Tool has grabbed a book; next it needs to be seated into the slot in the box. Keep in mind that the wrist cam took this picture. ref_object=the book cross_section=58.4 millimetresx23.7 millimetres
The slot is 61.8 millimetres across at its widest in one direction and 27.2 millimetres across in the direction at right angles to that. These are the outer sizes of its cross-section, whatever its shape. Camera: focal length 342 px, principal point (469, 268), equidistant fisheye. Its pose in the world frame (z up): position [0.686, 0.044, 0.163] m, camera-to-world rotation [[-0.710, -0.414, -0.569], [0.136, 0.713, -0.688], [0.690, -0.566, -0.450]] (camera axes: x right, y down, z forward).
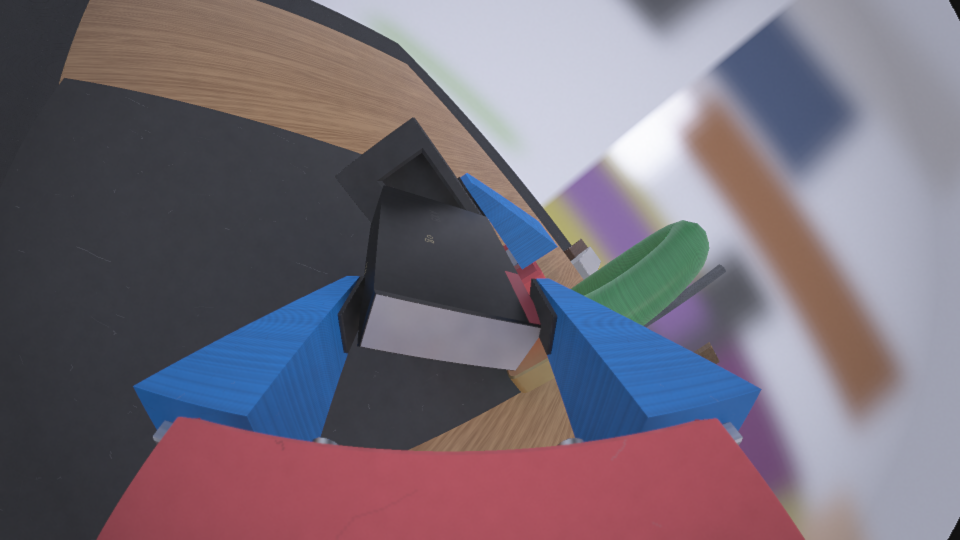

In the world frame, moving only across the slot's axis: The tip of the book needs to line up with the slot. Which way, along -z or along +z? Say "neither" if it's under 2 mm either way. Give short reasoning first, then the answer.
Move right ≈ 2.3 mm, along [-0.77, 0.07, 0.63]
Move to the far side ≈ -1.9 mm, along [-0.57, 0.35, -0.74]
z: 2.3 × 0.63 + -1.9 × -0.74 = 2.9 mm
So: +z

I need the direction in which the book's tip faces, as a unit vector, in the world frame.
[-0.11, -0.98, -0.19]

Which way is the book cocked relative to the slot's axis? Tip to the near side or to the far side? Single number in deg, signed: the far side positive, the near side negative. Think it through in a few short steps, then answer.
If it were straight, the book would be seen about 17° from end-on
It's seen about 26° from end-on
Its back end leans 26 - 17 = 9° to the far side, so its tip points to the near side
So: -9

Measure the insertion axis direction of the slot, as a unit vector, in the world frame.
[-0.27, -0.93, -0.24]

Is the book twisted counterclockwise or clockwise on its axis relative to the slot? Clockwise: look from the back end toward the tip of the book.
Counterclockwise

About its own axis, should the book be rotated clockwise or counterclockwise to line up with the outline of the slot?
Clockwise

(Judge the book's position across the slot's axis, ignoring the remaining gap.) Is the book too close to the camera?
No.

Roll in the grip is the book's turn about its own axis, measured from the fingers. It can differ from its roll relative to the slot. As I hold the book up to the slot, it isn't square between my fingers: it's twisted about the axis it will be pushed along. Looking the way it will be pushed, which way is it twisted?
Clockwise

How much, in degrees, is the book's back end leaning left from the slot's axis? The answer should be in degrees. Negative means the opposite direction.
-6

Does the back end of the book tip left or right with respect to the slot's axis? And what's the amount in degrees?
Right, 6 deg

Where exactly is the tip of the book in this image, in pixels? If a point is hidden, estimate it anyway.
(429, 220)

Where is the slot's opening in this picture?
(433, 211)

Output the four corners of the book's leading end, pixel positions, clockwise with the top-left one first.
(383, 185), (485, 217), (469, 250), (371, 223)

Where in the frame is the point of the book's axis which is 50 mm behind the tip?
(439, 271)

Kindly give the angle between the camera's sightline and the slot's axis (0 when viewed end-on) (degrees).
15 deg

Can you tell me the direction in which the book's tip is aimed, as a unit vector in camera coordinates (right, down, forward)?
[-0.19, -0.55, 0.82]

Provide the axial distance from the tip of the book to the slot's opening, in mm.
11.4 mm

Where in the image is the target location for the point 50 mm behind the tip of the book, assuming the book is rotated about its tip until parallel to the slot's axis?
(427, 255)

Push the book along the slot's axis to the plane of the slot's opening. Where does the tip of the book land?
(429, 214)

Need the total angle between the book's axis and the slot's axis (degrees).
10 deg
